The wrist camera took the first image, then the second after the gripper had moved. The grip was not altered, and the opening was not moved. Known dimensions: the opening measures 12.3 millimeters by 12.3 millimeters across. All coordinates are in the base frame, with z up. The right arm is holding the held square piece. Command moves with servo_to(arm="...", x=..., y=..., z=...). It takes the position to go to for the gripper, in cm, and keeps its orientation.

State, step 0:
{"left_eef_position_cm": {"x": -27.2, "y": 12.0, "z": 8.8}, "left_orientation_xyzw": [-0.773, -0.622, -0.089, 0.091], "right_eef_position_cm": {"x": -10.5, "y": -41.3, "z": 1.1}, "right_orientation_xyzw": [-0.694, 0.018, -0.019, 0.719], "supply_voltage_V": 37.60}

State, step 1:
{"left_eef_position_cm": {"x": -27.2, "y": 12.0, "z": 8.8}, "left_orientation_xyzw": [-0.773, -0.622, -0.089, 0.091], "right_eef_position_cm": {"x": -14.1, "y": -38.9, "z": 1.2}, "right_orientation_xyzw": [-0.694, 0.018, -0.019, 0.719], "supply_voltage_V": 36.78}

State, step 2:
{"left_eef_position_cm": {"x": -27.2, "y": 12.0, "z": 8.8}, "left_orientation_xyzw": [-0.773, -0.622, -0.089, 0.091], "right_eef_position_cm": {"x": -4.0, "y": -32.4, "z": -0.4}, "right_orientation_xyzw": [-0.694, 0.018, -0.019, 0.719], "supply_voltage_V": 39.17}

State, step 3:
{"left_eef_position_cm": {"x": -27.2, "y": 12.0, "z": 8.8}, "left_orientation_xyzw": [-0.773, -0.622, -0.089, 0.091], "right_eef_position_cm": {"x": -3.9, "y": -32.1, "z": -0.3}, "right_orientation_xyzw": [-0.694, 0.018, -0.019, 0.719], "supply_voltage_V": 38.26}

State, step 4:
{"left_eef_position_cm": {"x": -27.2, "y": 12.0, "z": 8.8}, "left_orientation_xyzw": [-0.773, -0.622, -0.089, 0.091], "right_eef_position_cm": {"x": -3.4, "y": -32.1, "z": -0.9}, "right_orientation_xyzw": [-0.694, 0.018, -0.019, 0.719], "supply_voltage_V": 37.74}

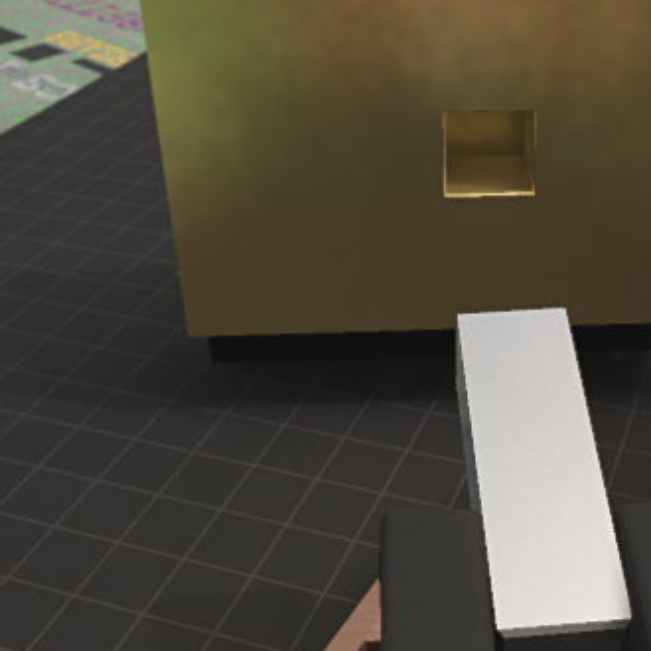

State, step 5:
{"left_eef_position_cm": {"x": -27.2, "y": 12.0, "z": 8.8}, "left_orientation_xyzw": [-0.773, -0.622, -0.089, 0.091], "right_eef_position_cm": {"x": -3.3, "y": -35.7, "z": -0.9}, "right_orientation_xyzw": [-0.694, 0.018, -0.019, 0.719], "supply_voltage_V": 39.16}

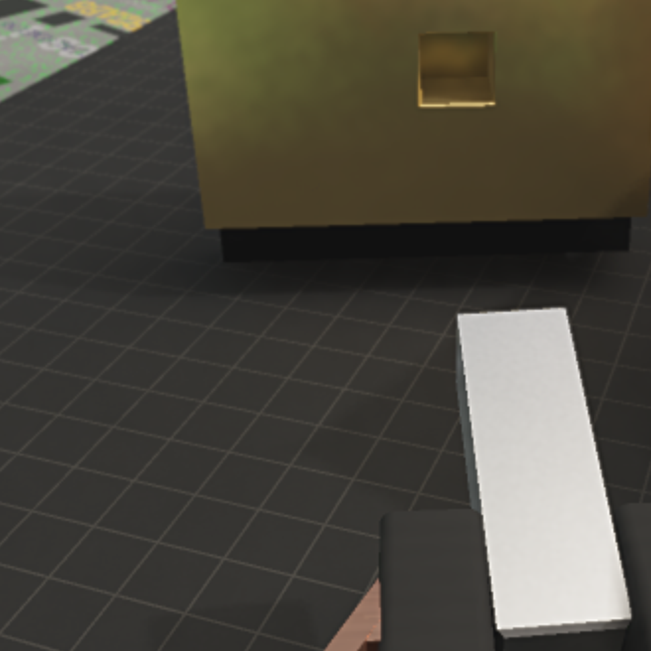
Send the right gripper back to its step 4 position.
servo_to(arm="right", x=-3.4, y=-32.1, z=-0.9)
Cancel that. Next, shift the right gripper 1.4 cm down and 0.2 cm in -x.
servo_to(arm="right", x=-3.5, y=-35.7, z=-2.3)
